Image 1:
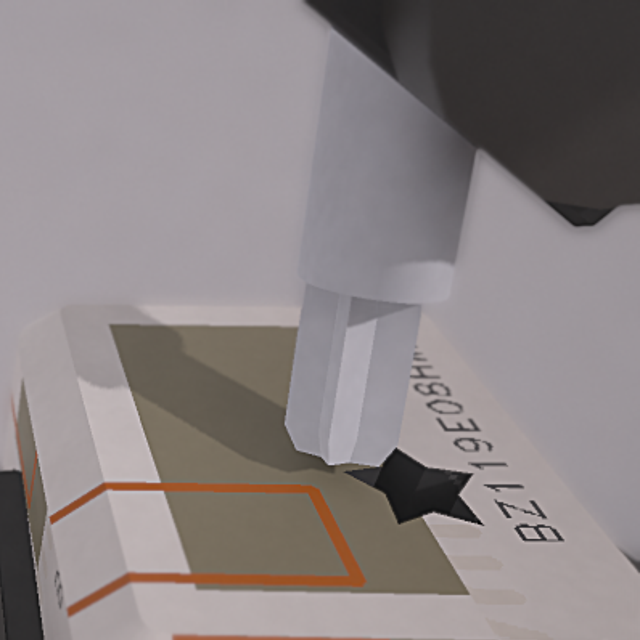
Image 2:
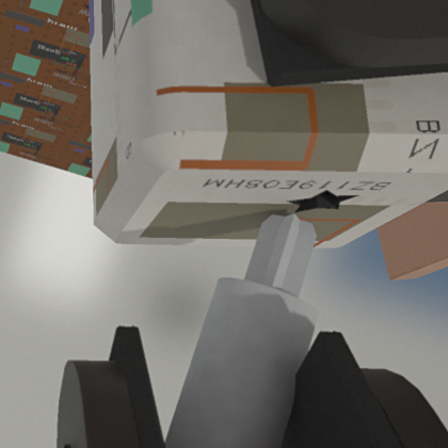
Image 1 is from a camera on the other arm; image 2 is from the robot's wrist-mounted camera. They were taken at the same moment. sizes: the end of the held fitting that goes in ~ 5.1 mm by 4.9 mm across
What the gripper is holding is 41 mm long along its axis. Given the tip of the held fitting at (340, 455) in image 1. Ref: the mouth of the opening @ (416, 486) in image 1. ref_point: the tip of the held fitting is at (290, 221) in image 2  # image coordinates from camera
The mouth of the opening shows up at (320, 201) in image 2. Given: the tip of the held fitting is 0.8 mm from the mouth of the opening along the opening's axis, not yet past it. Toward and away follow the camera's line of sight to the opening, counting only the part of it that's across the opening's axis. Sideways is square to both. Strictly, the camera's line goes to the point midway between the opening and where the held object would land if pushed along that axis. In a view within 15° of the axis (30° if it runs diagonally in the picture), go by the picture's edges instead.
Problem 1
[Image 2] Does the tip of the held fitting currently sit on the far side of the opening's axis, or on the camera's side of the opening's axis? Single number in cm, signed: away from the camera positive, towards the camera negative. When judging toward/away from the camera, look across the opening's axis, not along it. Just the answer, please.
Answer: 0.25
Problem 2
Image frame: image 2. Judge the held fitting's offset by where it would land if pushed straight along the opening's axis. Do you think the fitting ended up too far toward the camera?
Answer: No
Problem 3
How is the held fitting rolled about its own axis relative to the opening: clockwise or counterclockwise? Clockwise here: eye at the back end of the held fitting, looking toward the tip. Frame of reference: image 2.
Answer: clockwise
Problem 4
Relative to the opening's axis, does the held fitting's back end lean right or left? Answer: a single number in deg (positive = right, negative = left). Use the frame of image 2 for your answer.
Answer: -18
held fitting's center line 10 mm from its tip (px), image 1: (372, 252)
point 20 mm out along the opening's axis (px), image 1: (607, 77)
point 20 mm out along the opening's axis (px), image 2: (343, 410)
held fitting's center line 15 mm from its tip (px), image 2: (249, 356)
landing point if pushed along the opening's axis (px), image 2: (290, 213)
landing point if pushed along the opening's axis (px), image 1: (334, 467)
